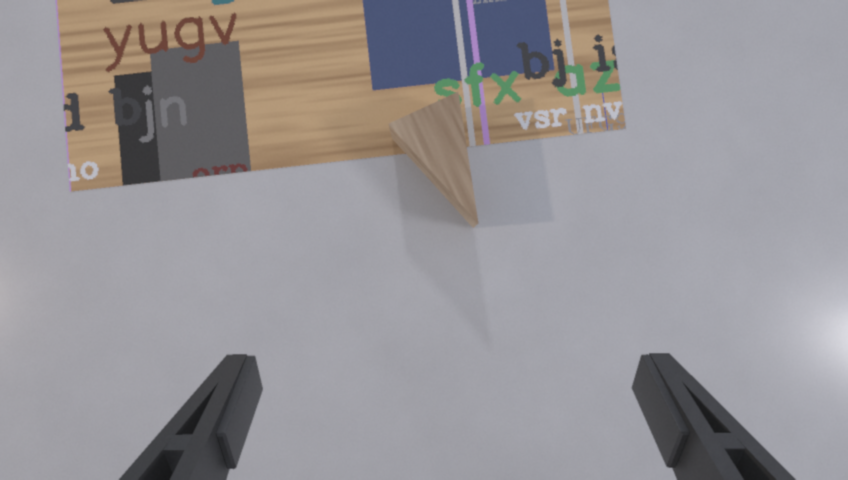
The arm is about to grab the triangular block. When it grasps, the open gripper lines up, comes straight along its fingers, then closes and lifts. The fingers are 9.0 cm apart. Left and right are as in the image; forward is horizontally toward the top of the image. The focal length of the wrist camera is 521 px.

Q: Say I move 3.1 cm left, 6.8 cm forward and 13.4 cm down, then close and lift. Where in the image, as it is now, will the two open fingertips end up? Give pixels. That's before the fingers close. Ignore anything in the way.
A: (285, 183) and (463, 183)

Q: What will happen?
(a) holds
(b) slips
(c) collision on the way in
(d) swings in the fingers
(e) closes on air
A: c

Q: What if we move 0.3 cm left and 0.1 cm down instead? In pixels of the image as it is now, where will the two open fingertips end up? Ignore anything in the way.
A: (248, 371) and (621, 370)

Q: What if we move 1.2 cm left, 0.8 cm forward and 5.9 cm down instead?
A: (279, 315) and (533, 314)

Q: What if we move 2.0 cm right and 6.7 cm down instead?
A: (372, 336) and (617, 335)

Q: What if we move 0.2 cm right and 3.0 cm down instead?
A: (298, 352) and (601, 351)
